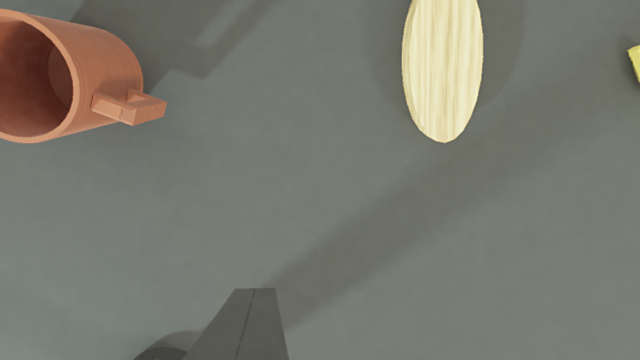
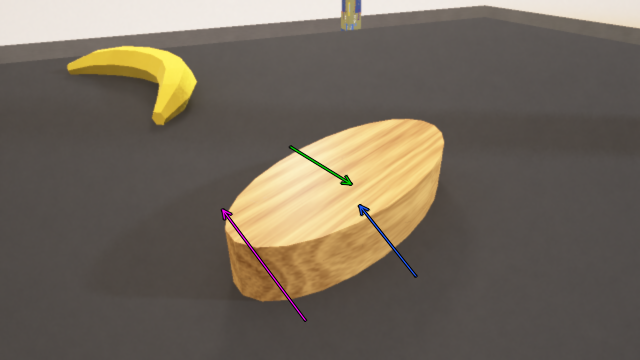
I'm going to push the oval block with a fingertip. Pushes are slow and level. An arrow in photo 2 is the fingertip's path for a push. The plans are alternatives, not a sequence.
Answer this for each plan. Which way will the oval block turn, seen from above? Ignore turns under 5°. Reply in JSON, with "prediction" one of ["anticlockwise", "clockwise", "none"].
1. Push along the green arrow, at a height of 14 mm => {"prediction": "none"}
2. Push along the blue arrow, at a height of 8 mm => {"prediction": "none"}
